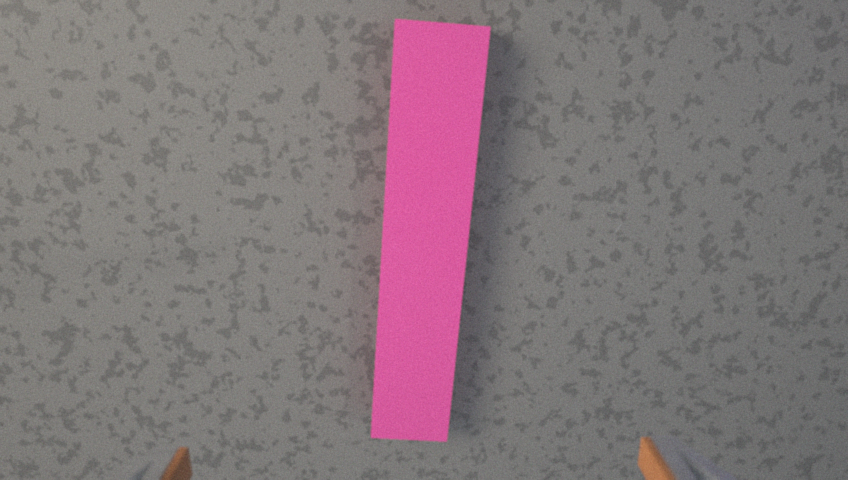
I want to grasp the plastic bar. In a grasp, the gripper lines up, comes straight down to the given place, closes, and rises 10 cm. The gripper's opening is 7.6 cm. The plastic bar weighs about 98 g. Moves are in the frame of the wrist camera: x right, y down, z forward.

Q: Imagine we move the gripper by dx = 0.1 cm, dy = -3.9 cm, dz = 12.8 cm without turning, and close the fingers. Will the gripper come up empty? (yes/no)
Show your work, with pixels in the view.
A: Open fingertips: (325, 235) and (519, 232)
Their height above the table: 2.2 cm
Way in: clear.
Between the pads: nothing. They close 0.4 cm short of it.
Answer: yes

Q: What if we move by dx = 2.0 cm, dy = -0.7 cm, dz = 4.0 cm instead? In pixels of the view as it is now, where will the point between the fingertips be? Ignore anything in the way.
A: (504, 364)

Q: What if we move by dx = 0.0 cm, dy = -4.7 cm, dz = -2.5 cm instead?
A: (414, 155)

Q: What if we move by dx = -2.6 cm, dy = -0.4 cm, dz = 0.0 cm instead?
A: (262, 434)

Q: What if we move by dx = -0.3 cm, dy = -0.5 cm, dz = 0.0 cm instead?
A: (399, 424)

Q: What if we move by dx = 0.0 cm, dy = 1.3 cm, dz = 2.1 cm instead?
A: (417, 478)

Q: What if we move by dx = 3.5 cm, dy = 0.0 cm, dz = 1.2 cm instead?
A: (603, 432)
